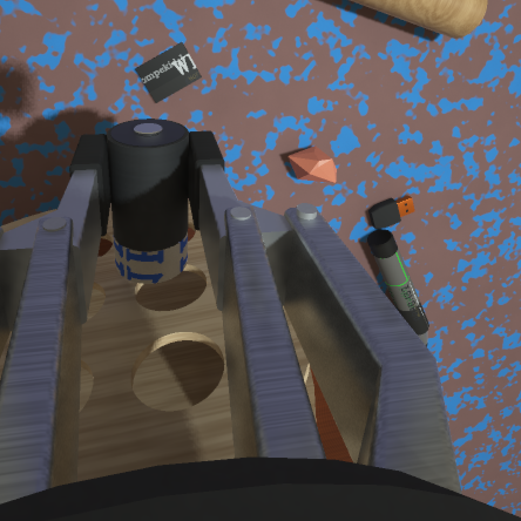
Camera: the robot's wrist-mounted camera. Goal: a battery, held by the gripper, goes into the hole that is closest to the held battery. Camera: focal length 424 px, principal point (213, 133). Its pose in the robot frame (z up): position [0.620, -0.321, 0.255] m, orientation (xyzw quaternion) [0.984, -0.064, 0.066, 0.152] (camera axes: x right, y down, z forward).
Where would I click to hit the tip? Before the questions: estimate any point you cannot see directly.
(152, 259)

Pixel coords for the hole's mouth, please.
(170, 285)

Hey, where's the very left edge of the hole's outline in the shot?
(134, 293)

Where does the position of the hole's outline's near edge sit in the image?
(175, 309)

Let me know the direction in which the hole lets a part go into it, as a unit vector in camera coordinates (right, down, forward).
[0.11, 0.95, 0.31]

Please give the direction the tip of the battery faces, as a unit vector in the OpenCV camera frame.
[-0.03, 0.93, 0.37]

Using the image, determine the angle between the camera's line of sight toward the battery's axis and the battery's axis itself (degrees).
52

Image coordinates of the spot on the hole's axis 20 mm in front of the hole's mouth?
(163, 238)

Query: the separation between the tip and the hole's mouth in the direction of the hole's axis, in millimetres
12.1

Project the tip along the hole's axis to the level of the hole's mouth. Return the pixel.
(156, 287)

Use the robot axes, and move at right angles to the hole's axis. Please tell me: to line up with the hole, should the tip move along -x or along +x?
+x

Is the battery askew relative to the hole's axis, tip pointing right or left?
Left

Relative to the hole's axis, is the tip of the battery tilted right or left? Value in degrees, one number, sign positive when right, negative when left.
-7

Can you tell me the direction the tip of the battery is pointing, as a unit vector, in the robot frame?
[-0.12, -0.99, -0.08]

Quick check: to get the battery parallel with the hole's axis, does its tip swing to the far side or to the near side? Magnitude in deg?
5 degrees to the near side

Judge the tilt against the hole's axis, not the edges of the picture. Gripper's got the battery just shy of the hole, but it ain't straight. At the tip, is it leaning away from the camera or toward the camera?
Away

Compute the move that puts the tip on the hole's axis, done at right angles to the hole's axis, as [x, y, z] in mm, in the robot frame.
[5.2, 0.0, 0.3]
